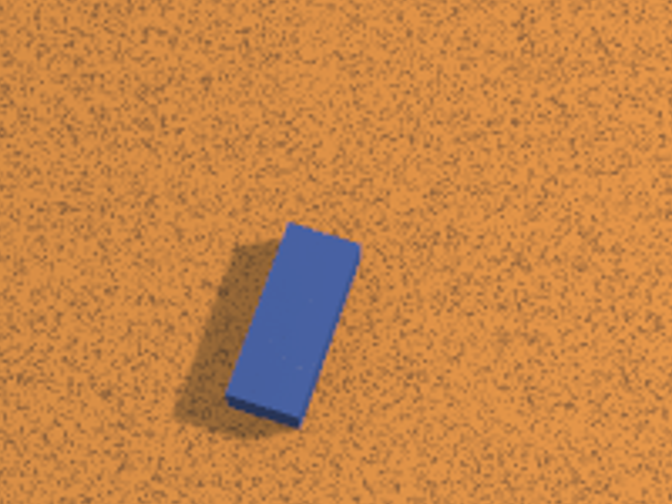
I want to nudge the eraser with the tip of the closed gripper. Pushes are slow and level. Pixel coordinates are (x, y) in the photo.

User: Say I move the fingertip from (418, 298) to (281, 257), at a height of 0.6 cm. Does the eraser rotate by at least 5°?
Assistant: Yes
